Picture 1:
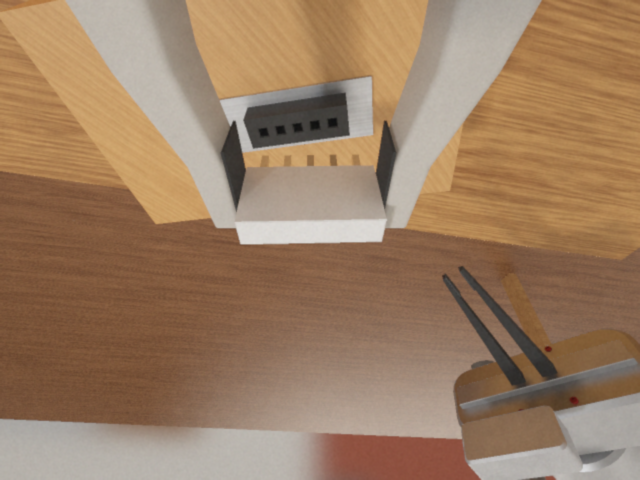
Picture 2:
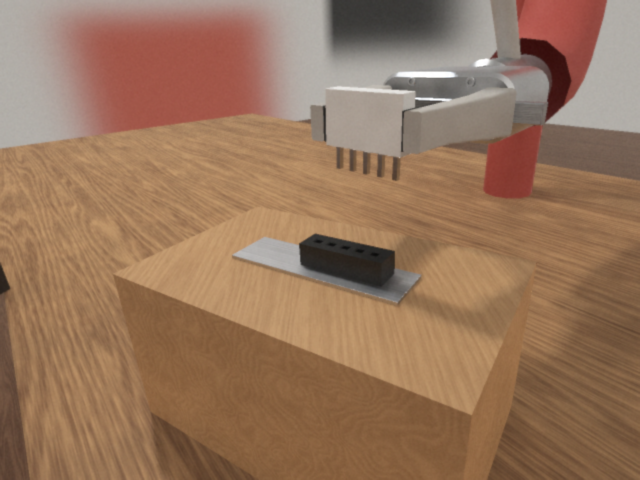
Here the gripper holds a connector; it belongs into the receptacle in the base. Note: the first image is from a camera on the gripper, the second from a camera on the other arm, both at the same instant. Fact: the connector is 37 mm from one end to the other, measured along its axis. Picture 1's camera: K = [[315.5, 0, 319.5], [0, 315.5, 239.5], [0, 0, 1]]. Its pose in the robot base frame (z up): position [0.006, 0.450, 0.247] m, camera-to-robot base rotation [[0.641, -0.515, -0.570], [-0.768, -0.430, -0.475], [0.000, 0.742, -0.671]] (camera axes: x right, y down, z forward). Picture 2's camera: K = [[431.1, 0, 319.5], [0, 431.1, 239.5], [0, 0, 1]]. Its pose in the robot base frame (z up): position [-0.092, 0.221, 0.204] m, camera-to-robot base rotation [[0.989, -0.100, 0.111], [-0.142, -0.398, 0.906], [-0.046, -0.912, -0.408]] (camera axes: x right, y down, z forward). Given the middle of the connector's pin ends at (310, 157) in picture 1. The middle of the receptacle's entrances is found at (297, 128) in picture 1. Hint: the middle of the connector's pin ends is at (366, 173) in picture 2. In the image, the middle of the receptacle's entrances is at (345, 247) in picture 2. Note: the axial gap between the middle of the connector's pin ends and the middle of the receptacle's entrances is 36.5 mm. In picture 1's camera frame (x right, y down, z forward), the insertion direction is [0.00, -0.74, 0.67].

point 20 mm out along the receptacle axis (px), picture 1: (295, 152)
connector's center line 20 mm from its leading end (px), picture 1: (310, 193)
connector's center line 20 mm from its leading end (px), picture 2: (367, 130)
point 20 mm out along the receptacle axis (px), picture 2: (344, 209)
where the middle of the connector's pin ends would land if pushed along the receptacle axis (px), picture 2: (366, 244)
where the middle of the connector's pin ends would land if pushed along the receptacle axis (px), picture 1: (312, 110)
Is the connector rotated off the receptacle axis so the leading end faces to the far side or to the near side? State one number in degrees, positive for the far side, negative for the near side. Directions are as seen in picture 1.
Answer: 0.3
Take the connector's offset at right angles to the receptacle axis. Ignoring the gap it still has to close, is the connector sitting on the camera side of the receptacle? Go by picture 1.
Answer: Yes
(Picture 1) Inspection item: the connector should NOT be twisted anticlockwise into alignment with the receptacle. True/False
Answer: False
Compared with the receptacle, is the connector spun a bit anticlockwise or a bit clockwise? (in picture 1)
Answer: clockwise
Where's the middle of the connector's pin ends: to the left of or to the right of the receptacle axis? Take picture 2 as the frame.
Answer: right
